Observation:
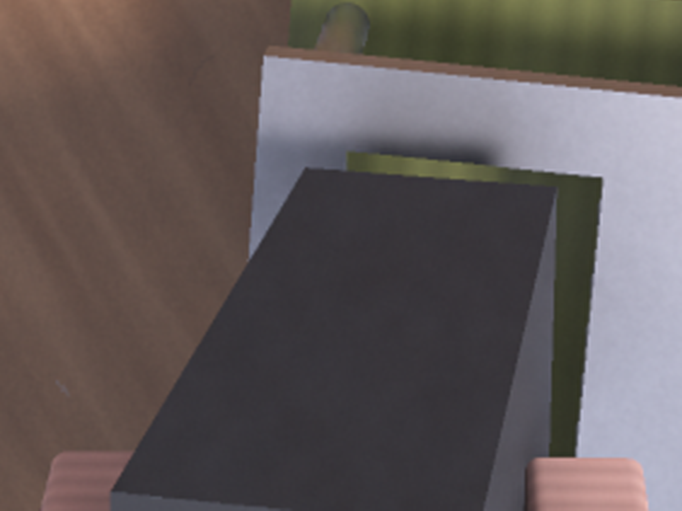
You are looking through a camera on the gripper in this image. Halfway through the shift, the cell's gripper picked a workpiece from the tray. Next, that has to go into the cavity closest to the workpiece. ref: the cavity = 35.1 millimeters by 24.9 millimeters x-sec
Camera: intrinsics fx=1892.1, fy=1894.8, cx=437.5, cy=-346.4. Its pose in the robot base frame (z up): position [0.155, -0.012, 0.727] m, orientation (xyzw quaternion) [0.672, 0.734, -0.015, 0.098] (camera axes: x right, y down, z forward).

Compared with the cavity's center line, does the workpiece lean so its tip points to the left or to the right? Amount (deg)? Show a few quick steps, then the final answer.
Tip at [425, 354]
20 mm back along its center line: [388, 466]
If it were straight, that would be at [409, 475]
The difference has a component of 22.4 px to the left
At about 12.44 px/mm, that's 22.4 / 12.44 = 1.8 mm
Its tail end leans asin(1.8 / 20) = 5° that way, so its tip points to the right
Final answer: Right, 5 degrees

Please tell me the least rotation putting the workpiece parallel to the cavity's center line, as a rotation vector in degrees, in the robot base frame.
[-5, 1, 0]

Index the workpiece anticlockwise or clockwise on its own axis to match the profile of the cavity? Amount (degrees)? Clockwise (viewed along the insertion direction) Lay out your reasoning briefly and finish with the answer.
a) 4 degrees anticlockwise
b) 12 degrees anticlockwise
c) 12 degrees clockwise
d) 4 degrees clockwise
Across its tip, its midline runs from [302, 342] to [551, 365]
Matched to the cavity, that would run from [302, 335] to [551, 373]
So it's rolled about 4° anticlockwise
Final answer: d

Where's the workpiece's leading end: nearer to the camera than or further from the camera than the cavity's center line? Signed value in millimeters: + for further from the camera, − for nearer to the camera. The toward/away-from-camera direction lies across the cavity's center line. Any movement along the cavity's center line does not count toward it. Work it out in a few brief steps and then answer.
Tip at [425, 354], cavity at [459, 336]
Gap along the axis ≈ 11.7 mm
Pushed straight in, it lands at [433, 295]
Its miss has a component of 38.0 px nearer to the camera
Scale that way ≈ 9.78 px/mm
Offset = 38.0 / 9.78 = 3.9 mm
Final answer: -3.9

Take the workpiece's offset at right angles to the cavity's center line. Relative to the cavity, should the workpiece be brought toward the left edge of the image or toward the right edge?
It should be brought toward the right edge.

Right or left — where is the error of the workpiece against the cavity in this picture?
Left

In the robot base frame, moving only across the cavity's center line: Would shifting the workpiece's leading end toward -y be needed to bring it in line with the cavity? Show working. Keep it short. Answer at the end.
Move to the right ≈ 2.9 mm, along [0.03, 0.99, -0.11]
Move further from the camera ≈ 3.9 mm, along [1.00, -0.03, 0.00]
y: 2.9 × 0.99 + 3.9 × -0.03 = 2.8 mm
Final answer: No

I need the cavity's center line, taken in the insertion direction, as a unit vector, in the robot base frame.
[0.00, -0.11, -0.99]

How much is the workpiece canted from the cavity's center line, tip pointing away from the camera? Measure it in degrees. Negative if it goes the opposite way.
1

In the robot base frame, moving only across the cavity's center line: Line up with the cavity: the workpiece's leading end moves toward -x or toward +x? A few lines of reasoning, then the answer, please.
Move to the right ≈ 2.9 mm, along [0.03, 0.99, -0.11]
Move further from the camera ≈ 3.9 mm, along [1.00, -0.03, 0.00]
x: 2.9 × 0.03 + 3.9 × 1.0 = 4.0 mm
Final answer: +x
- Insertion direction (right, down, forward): [0.06, -0.12, 0.99]
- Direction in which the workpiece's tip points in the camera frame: [0.15, -0.09, 0.99]
